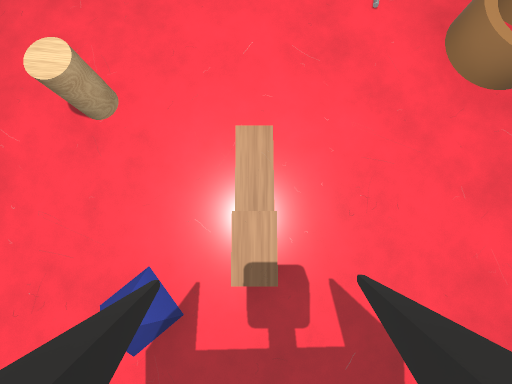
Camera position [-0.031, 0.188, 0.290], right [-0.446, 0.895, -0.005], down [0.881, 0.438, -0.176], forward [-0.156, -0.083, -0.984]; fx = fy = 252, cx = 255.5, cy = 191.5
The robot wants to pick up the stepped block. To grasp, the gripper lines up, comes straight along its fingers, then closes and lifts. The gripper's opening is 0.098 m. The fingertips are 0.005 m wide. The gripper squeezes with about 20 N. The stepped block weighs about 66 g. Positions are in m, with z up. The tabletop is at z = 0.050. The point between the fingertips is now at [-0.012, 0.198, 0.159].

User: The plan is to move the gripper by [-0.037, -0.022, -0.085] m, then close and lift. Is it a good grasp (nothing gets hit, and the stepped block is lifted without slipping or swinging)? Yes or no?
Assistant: Yes

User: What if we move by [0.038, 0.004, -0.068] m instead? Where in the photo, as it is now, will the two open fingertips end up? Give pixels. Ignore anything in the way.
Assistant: [174, 317] and [307, 313]

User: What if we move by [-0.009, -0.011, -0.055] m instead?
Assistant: [182, 250] and [318, 246]
